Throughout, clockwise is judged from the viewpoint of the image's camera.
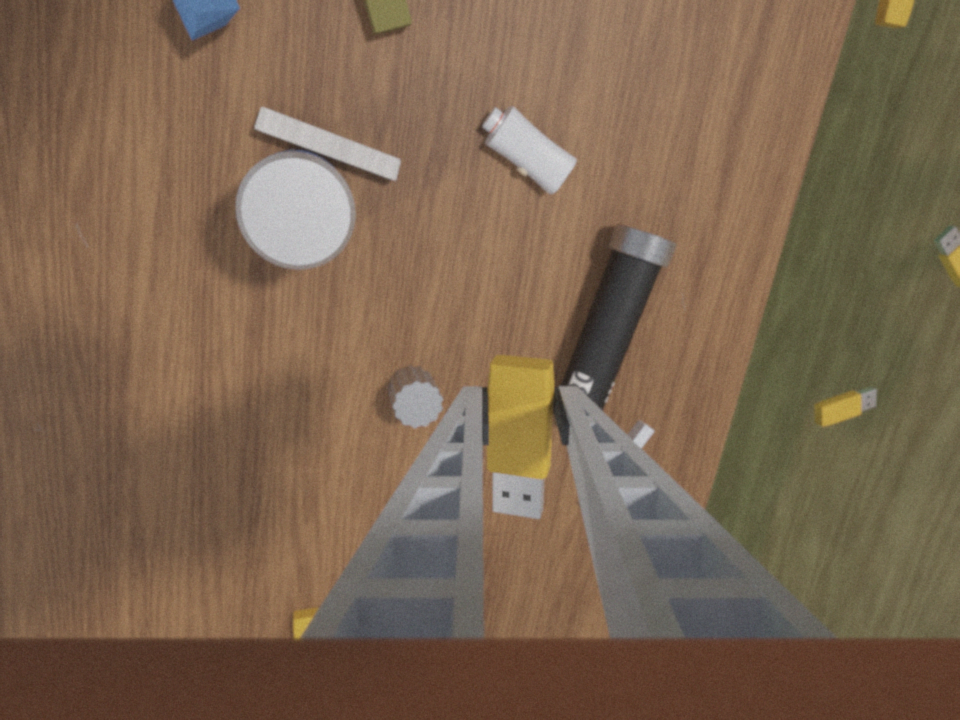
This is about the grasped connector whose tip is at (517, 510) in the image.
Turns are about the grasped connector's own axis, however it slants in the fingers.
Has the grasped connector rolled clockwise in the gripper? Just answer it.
yes

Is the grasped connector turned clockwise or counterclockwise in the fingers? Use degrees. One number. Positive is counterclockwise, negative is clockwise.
-15
